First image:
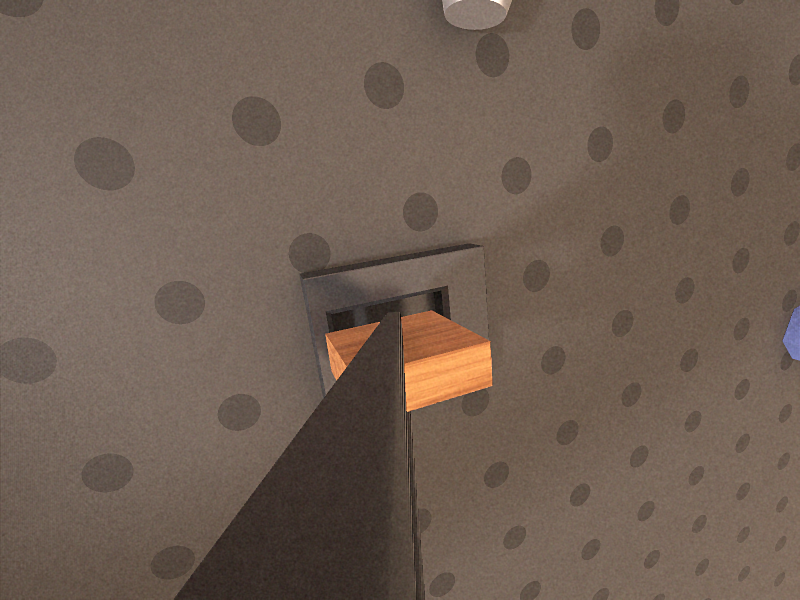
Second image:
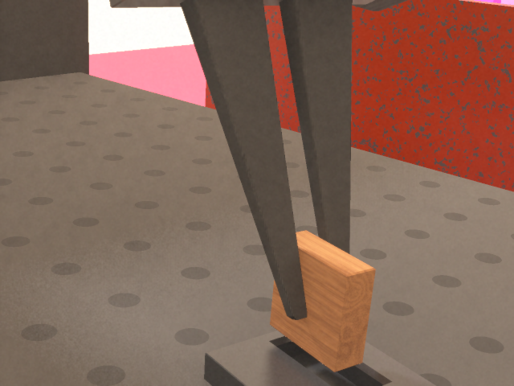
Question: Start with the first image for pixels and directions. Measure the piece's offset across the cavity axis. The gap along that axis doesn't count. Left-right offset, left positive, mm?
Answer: 6 mm
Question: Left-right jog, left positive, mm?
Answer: -6 mm
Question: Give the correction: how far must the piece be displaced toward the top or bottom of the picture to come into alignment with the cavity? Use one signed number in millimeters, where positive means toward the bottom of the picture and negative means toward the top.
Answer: -3 mm
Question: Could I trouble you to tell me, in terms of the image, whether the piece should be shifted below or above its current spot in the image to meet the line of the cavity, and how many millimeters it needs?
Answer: Above, 3 mm
